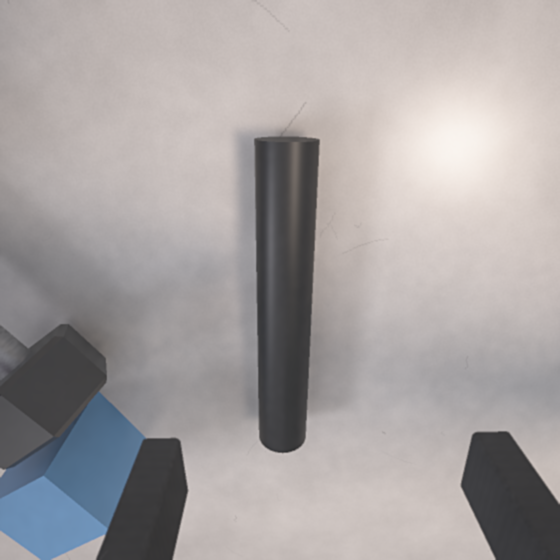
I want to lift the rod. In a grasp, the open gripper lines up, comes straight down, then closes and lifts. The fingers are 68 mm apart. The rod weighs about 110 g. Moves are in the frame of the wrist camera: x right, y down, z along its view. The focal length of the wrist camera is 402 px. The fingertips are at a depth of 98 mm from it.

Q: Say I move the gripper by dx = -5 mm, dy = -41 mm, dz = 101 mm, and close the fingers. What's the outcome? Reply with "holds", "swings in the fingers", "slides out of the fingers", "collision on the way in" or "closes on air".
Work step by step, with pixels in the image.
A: Open fingertips: [223, 287] and [360, 284]
Their height above the table: 27 mm
Way in: clear.
The fingers overlap it by 3 mm from their tips.
They meet a corner or a slope.
That's too steep for friction to hold.
Answer: slides out of the fingers
